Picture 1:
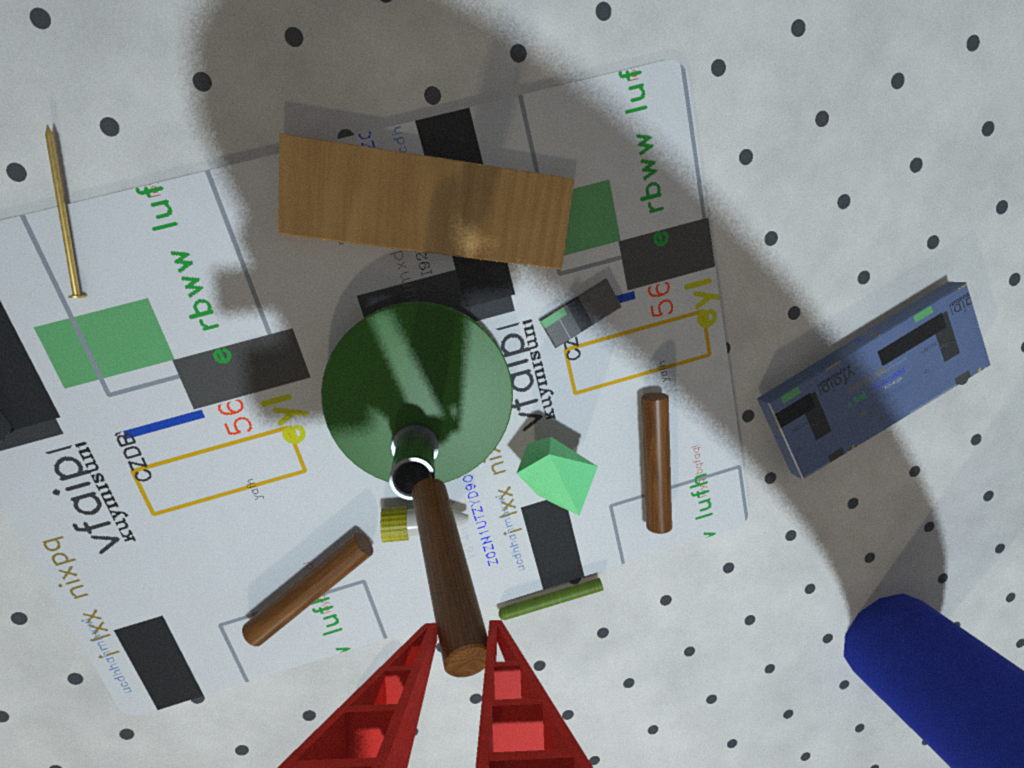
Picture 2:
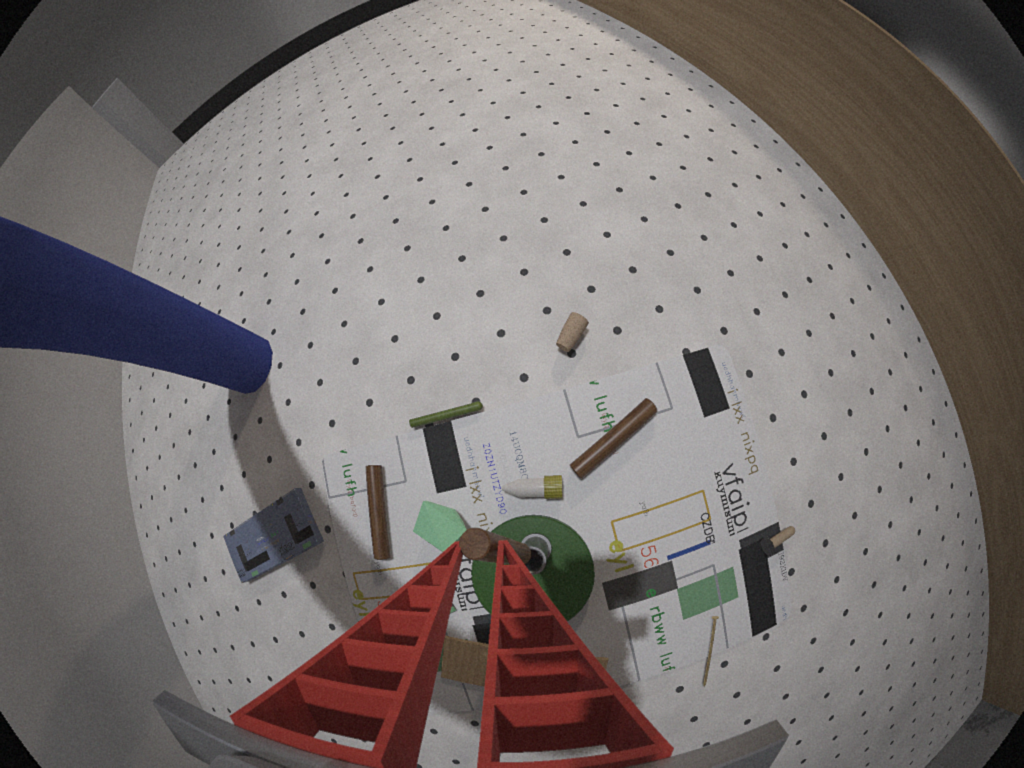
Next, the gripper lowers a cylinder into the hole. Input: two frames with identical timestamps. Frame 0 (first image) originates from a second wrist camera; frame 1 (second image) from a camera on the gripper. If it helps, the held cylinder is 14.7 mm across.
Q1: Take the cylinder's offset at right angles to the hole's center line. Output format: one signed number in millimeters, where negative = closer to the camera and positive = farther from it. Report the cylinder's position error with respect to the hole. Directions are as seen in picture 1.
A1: 4.3
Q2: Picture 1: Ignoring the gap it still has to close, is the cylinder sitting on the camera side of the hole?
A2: No
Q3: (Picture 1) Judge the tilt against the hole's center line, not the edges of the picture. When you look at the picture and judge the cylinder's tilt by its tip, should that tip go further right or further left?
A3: The tip should go further right.
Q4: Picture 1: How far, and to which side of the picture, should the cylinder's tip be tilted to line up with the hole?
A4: 10° to the right
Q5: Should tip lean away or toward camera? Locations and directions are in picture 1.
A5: away
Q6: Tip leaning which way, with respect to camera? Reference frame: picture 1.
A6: Toward the camera.
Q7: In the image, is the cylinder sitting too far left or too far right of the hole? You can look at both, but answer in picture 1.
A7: Right
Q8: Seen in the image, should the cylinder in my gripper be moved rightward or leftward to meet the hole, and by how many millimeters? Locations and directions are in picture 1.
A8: Leftward, 7.3 mm
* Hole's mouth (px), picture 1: (412, 479)
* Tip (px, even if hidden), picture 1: (428, 490)
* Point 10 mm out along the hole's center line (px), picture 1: (411, 488)
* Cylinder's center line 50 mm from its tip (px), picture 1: (450, 582)
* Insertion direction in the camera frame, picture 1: [-0.14, -0.24, 0.96]
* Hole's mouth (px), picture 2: (531, 560)
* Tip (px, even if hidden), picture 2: (520, 554)
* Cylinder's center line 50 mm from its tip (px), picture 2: (495, 548)
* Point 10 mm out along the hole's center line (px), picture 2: (529, 564)
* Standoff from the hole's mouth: 2.1 mm
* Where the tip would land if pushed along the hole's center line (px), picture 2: (520, 553)
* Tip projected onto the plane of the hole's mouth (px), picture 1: (429, 488)
